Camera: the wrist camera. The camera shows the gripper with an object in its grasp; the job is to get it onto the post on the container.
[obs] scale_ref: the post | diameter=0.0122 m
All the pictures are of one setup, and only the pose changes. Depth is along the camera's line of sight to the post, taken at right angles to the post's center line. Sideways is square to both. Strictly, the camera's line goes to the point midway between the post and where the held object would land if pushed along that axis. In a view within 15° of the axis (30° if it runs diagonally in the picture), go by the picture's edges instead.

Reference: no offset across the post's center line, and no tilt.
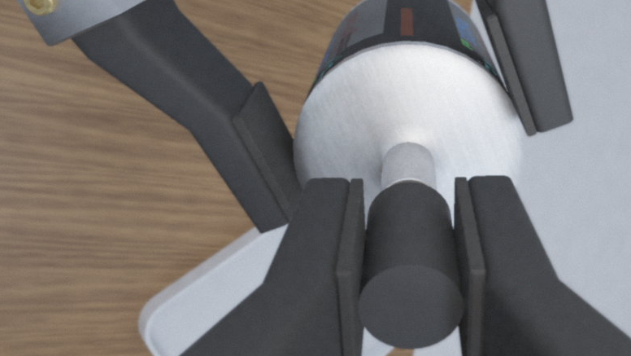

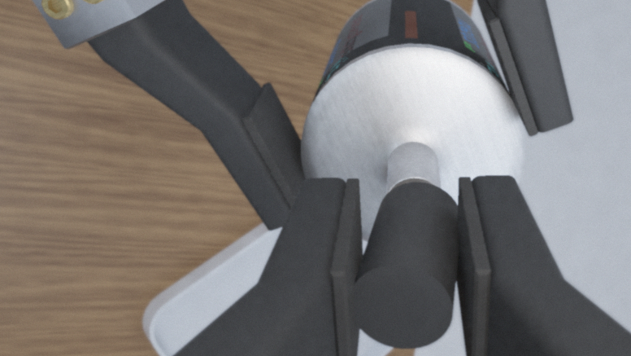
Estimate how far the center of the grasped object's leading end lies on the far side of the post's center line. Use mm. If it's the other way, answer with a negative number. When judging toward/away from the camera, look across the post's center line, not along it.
-2
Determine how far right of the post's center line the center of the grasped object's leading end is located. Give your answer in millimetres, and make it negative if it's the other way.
1
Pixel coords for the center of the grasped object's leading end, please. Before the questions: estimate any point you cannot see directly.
(419, 218)
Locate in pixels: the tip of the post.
(414, 202)

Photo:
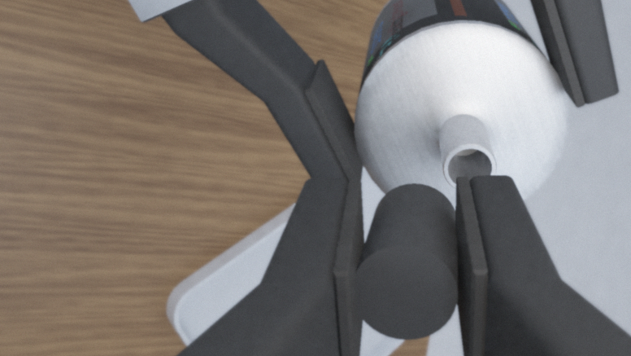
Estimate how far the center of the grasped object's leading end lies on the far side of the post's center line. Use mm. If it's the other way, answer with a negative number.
1
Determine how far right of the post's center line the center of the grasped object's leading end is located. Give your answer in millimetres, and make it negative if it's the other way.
-13
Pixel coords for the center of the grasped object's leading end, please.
(415, 222)
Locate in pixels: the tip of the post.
(469, 168)

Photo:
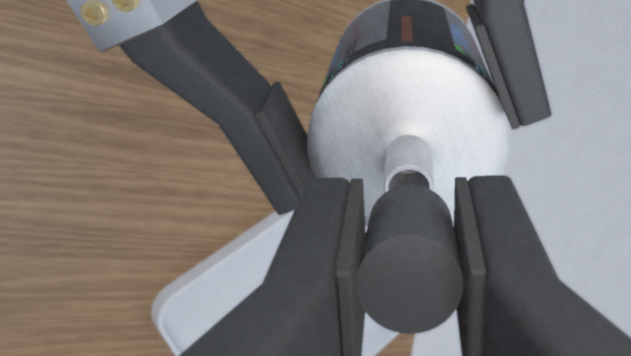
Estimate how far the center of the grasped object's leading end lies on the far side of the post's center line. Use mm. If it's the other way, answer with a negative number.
-5
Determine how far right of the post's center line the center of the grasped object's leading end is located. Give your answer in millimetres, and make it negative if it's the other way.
0
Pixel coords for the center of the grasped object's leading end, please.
(410, 224)
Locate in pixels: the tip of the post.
(409, 188)

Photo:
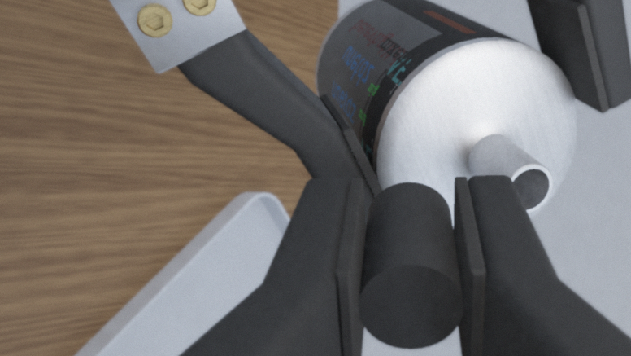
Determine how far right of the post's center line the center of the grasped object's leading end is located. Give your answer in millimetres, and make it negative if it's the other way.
-22
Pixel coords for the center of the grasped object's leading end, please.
(409, 218)
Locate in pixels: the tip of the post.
(529, 189)

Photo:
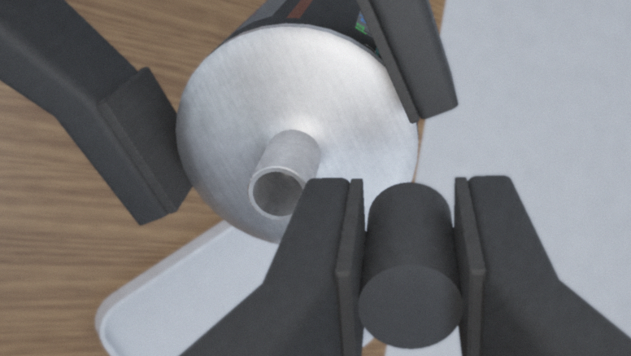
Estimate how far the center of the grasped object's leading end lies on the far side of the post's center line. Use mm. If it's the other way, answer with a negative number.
0
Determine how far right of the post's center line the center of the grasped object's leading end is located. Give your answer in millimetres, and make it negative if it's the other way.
26
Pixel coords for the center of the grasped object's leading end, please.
(409, 218)
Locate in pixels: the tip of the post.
(278, 194)
